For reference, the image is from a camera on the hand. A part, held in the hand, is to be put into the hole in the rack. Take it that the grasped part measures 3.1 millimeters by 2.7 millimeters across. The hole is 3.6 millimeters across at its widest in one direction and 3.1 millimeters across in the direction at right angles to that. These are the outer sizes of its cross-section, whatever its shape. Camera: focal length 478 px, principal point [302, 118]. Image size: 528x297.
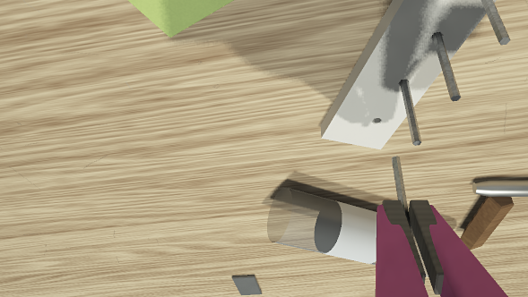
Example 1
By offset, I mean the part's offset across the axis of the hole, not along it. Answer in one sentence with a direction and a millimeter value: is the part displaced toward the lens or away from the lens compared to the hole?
It is displaced 8.4 mm toward the lens.

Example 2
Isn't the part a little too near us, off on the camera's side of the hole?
Yes

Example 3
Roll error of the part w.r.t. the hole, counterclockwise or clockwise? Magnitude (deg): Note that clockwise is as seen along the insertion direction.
Can't tell exactly from this view: somewhere between 2° counterclockwise and 51° counterclockwise. I'd look again from closer, or from another side.

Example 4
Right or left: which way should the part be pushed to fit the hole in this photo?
It should be pushed to the left.

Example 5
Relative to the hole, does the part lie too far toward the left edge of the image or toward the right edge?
It lies too far toward the right edge.

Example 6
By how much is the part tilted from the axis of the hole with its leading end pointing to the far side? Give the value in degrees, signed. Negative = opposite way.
-16

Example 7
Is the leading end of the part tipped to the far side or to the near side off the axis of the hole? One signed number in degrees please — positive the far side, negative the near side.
-16

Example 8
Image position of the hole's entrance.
[377, 121]

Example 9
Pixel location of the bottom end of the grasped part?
[395, 157]

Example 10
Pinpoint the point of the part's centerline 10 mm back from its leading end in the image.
[399, 184]

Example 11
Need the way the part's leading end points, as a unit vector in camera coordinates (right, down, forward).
[-0.07, -0.91, 0.41]

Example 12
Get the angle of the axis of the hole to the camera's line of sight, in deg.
51

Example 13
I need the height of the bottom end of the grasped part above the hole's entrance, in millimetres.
24.5

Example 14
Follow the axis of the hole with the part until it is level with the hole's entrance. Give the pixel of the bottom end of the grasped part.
[386, 106]

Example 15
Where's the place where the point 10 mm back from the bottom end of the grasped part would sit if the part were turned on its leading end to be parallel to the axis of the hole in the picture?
[399, 181]
